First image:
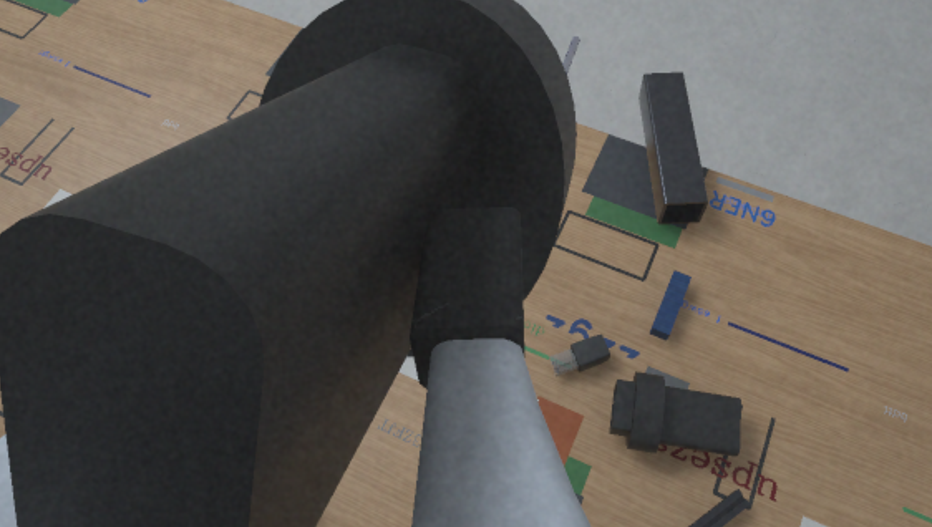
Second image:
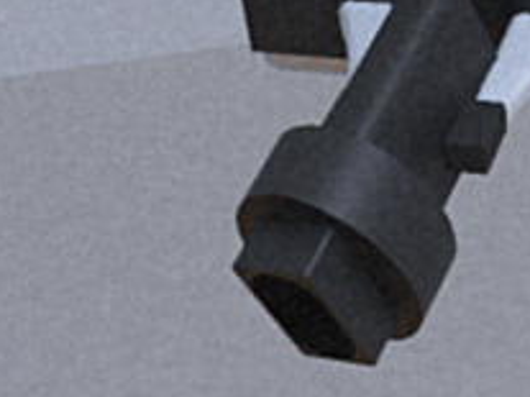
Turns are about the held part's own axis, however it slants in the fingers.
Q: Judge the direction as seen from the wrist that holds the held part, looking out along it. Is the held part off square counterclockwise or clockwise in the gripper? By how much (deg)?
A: 16° clockwise

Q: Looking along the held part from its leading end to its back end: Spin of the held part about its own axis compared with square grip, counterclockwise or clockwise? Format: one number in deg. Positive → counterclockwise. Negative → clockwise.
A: +16

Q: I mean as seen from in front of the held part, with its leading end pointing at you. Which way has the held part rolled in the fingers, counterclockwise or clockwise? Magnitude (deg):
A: 16° counterclockwise

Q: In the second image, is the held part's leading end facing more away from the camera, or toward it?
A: Toward

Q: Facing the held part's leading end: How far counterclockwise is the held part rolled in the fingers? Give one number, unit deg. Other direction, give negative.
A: +16
